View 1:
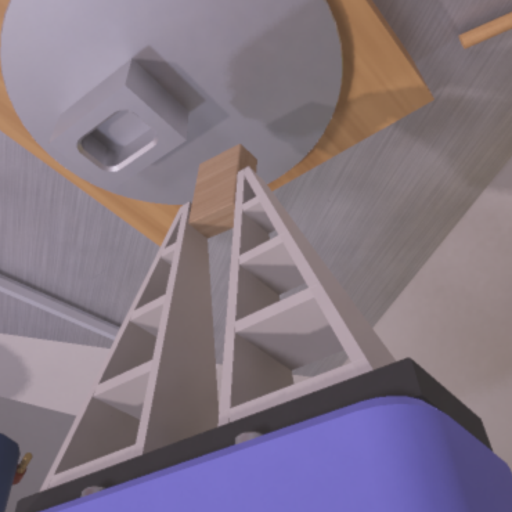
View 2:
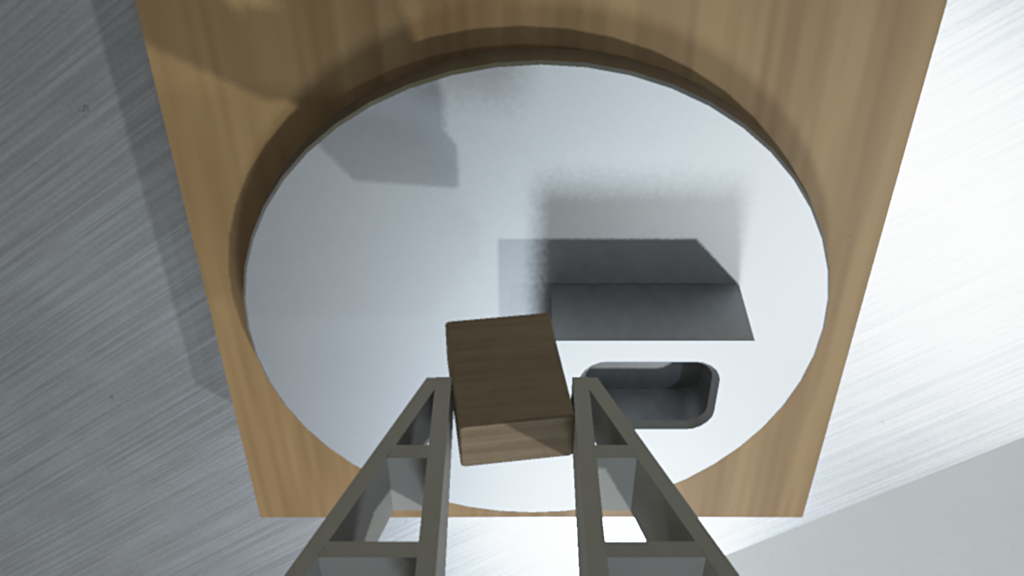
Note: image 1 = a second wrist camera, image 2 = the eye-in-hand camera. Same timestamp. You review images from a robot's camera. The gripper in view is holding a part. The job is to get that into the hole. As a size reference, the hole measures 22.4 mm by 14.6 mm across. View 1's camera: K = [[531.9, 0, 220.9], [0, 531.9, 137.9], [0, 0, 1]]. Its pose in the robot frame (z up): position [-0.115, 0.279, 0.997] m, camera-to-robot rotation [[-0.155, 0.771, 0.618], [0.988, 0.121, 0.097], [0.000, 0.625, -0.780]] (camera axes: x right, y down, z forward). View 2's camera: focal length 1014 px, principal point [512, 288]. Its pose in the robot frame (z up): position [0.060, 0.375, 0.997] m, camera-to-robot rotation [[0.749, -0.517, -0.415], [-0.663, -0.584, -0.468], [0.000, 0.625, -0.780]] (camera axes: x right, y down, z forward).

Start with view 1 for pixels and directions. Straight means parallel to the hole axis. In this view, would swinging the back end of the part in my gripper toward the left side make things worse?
Yes

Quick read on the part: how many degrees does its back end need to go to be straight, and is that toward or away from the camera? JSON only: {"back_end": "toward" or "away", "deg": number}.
{"back_end": "toward", "deg": 6}

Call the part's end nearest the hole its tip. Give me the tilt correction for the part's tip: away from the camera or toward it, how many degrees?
Away from the camera, 6°
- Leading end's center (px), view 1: [228, 162]
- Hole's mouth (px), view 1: [117, 142]
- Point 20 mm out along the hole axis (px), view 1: [106, 187]
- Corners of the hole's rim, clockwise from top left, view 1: [75, 145], [125, 108], [159, 138], [109, 172]
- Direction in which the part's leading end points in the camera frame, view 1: [0.11, -0.69, 0.72]
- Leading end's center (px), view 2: [497, 336]
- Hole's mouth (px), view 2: [647, 396]
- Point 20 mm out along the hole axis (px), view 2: [660, 484]
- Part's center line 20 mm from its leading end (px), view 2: [515, 429]
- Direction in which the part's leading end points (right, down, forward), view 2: [-0.14, -0.62, 0.77]
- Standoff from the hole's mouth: 9.0 mm
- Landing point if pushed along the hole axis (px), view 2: [498, 300]
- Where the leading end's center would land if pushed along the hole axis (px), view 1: [227, 142]

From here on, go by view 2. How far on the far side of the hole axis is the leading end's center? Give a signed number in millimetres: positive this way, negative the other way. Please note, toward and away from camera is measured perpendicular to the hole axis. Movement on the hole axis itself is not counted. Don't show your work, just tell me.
-24.5
